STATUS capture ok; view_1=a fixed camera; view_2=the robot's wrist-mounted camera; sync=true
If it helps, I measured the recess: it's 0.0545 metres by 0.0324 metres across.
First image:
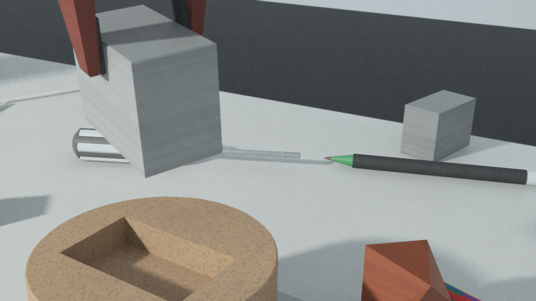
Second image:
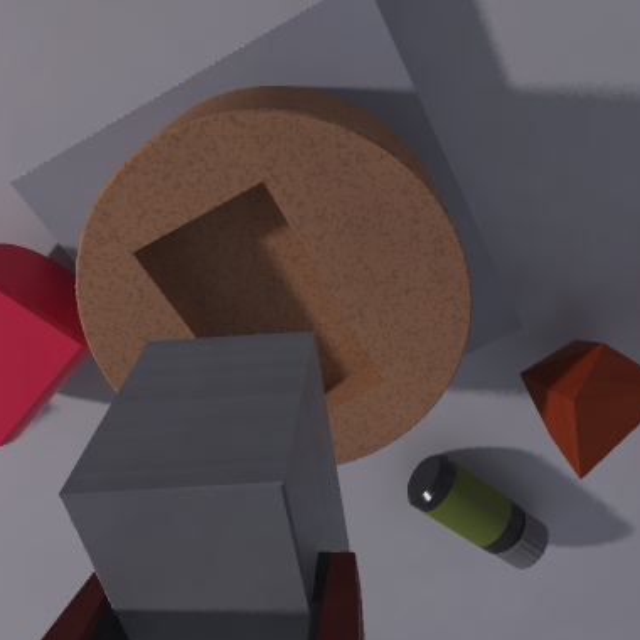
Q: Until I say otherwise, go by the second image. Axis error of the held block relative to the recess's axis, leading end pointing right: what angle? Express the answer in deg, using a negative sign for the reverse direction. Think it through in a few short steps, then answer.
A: Leading end at (260, 454)
30 mm back along its center line: (225, 591)
If it were straight, that would be at (240, 579)
The difference has a component of 12.5 px left
At about 7.39 px/mm, that's 12.5 / 7.39 = 1.7 mm
Its tail end leans asin(1.7 / 30) = 3° that way, so its leading end points right
Answer: 3

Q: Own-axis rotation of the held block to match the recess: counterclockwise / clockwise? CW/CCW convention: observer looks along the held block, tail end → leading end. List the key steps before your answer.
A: Across its leading end, its midline runs from (189, 458) to (331, 450)
Matched to the recess, that would run from (201, 479) to (322, 428)
So it's rolled about 23° clockwise
Answer: Counterclockwise

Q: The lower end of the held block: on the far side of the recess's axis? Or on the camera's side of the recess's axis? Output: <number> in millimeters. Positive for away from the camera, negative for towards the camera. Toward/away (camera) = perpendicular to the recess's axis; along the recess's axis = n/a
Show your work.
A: The second image: leading end at (260, 454), recess at (267, 322)
The first image: leading end at (150, 135), recess at (147, 255)
Let g be the gap along the axis, d the offset away from the second image's camera, and s the offset to the right in the second image
s ≈ 3.1 mm
In the second image it looks 22.8 mm out along the axis: 0.42 g + 0.91 d - 0.02 s = 22.8
In the first image it looks 38.3 mm out along the axis: 0.85 g - 0.53 d + 0.04 s = 38.3
Solving: g = 47.0 mm, d = 3.4 mm
Answer: 3.4

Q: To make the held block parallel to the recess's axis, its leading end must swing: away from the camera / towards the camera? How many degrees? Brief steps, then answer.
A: If it were straight, the held block would be seen about 35° from end-on
It's seen about 41° from end-on
Its tail end leans 41 - 35 = 6° away from the camera, so its leading end points towards the camera
Answer: Away, 6°

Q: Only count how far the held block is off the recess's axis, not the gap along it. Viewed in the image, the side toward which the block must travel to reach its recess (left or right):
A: Left

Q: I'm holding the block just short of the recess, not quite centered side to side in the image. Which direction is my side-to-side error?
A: Rightward.
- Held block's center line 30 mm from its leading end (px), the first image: (140, 47)
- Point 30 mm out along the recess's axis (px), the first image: (142, 179)
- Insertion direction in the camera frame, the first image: [-0.02, 0.92, 0.39]
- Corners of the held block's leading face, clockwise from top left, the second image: (152, 342), (312, 332), (347, 544), (219, 551)
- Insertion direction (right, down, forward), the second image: [-0.10, -0.51, 0.85]
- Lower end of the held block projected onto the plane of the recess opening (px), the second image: (279, 338)
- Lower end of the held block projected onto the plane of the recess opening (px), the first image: (157, 259)

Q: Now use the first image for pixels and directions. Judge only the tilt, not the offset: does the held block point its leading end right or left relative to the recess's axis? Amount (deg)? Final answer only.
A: Right, 3°

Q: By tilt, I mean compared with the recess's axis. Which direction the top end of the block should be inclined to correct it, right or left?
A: It should be inclined to the right.

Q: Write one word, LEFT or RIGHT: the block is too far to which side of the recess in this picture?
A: RIGHT

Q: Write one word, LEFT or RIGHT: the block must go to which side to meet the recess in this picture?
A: LEFT
